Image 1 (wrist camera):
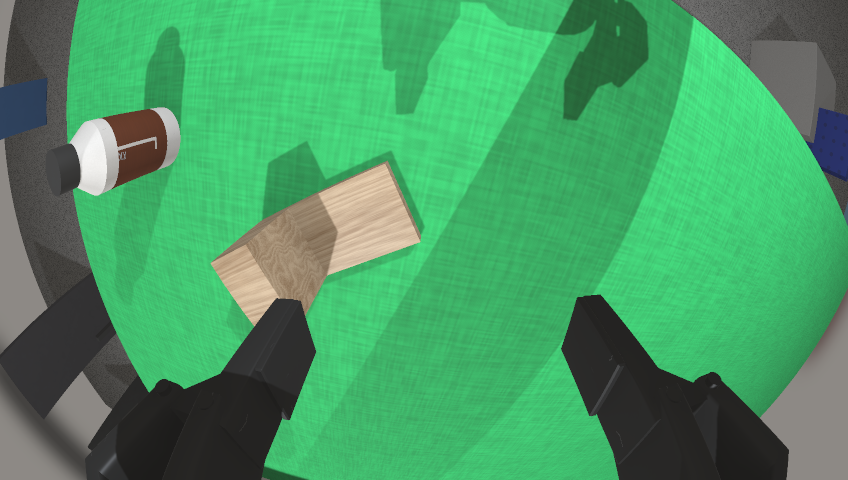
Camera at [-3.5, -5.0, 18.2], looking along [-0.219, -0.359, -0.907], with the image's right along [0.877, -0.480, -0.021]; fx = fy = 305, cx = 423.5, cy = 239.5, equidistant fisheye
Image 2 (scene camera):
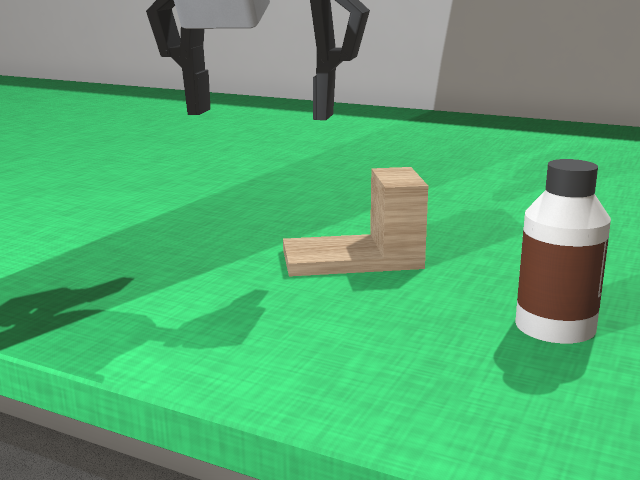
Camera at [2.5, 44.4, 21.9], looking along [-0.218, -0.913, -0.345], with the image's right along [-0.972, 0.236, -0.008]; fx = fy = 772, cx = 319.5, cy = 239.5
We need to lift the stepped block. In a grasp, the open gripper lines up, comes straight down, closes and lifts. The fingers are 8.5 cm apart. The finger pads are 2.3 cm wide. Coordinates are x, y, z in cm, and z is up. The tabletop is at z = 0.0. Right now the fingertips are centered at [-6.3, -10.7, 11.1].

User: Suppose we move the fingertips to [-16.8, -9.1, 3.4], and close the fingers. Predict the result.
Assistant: It's held firmly, and lifts cleanly.
